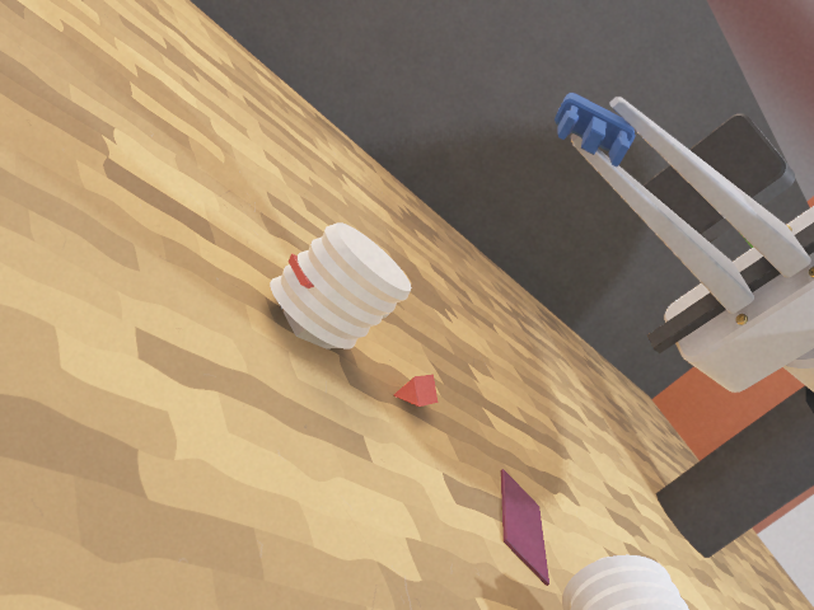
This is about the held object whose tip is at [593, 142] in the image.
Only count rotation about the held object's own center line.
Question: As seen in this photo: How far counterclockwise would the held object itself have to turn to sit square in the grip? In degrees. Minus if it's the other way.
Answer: -20
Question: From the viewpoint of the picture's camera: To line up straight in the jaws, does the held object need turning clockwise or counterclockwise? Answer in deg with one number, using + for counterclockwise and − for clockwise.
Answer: -20
